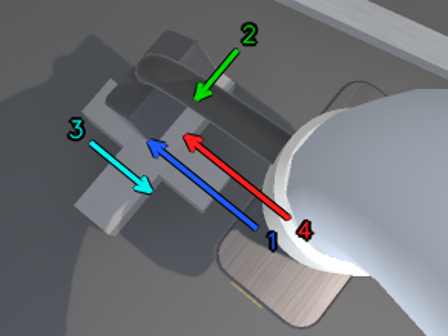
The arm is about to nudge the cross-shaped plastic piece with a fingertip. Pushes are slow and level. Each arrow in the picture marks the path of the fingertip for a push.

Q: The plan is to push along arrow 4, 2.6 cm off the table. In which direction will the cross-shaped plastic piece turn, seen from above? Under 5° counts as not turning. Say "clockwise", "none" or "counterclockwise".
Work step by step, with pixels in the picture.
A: The push goes from (287, 217) to (186, 136).
In the picture, it goes mostly left.
The center of mass is at (157, 147).
The push's line passes above the center of mass.
Pushing left, above the center of mass, turns it counterclockwise.
Answer: counterclockwise
